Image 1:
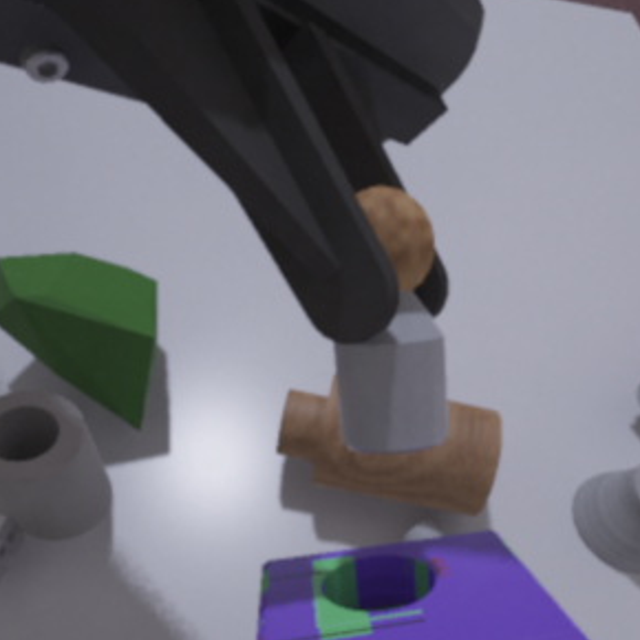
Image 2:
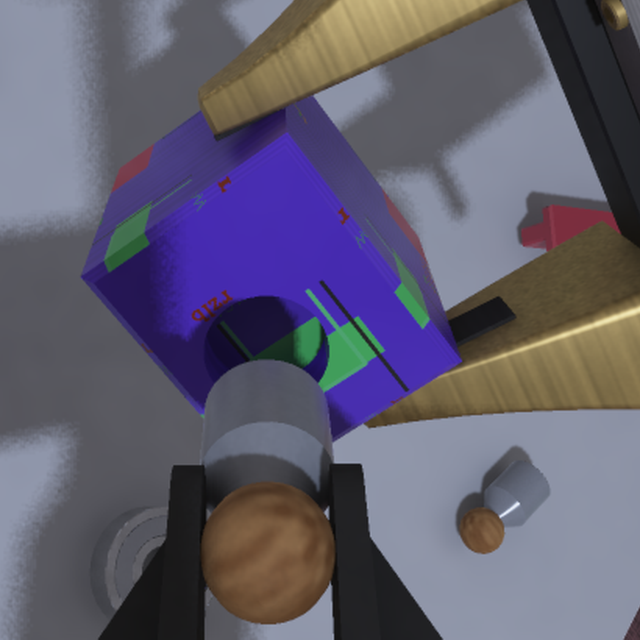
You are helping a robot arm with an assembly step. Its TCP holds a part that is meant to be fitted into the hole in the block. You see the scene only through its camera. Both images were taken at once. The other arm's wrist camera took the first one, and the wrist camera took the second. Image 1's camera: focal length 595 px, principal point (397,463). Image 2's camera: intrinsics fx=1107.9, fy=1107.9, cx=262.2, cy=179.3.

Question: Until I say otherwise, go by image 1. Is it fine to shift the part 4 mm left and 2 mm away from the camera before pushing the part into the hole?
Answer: Yes. It's already straight, so go ahead.
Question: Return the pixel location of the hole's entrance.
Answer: (378,581)
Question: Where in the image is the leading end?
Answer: (395,439)
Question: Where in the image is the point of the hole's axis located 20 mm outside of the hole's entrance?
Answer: (369,461)
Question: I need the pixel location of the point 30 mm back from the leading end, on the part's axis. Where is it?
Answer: (380,215)
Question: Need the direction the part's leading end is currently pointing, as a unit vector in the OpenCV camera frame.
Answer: [0.06, 0.95, 0.30]
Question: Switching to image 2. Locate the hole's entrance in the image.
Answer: (266,352)
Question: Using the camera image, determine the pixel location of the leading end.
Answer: (266,412)
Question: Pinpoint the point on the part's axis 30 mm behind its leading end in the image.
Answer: (268,575)
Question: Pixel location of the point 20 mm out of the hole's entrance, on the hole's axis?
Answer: (267,428)
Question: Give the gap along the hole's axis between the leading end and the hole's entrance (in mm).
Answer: 24 mm
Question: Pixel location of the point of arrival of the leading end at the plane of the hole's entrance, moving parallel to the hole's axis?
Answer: (265,324)
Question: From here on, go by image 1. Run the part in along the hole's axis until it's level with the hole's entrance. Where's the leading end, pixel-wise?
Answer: (405,585)
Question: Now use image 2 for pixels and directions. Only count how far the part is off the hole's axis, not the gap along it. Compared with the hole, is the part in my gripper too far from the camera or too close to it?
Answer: It's too close to the camera.
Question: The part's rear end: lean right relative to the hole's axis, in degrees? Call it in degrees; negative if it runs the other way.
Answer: 0
